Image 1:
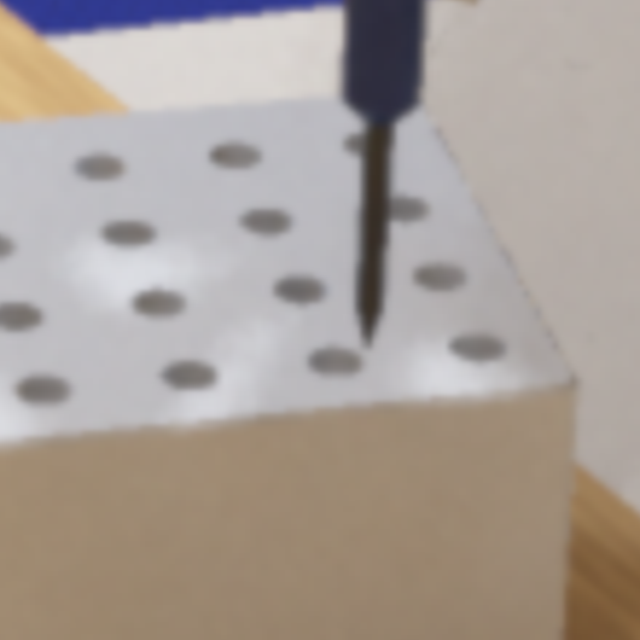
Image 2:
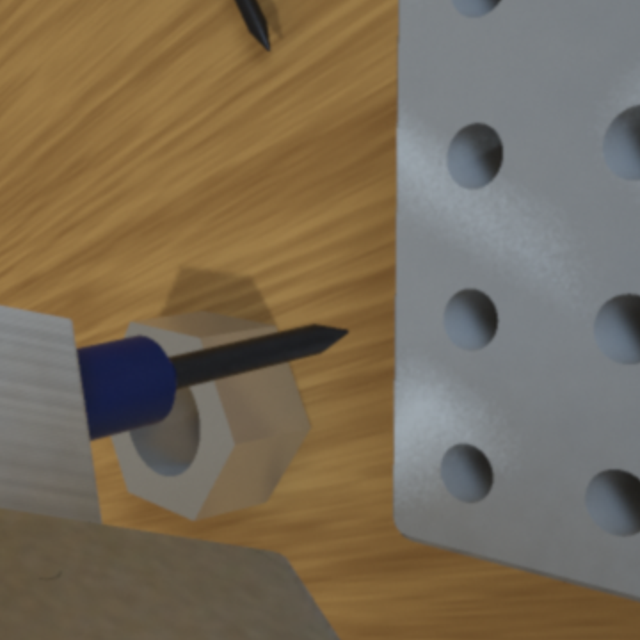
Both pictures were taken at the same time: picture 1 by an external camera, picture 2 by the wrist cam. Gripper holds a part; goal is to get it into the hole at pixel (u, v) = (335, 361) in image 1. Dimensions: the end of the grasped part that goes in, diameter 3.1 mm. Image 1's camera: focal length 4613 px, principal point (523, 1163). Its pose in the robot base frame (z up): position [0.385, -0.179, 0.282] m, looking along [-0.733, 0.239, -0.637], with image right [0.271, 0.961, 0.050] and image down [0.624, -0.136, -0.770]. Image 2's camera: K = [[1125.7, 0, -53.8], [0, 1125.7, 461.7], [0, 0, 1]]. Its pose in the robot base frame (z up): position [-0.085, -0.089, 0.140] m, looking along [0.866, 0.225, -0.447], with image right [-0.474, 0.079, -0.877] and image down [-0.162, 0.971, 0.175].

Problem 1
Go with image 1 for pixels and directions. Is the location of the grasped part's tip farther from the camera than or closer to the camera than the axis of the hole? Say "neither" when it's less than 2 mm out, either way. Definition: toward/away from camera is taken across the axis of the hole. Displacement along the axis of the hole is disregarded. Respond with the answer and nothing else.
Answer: closer
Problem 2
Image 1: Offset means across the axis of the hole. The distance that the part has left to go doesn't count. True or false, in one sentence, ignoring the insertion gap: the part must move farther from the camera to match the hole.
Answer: True, it must move farther from the camera.
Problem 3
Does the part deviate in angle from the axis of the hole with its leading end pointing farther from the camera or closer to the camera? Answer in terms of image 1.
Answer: closer
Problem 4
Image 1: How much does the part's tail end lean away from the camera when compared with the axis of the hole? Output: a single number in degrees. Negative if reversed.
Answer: 3.4
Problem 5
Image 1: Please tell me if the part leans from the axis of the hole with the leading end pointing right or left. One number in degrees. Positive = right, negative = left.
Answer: -1.2
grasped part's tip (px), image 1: (367, 348)
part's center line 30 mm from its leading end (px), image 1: (382, 62)
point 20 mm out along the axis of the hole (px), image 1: (340, 183)
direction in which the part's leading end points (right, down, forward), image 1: [-0.07, 0.80, 0.59]
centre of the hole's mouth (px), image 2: (470, 319)
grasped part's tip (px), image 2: (347, 331)
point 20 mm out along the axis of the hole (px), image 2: (316, 347)
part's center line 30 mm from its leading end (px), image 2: (112, 387)
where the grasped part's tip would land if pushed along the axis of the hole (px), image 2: (392, 323)
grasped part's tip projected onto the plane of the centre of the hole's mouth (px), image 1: (365, 405)
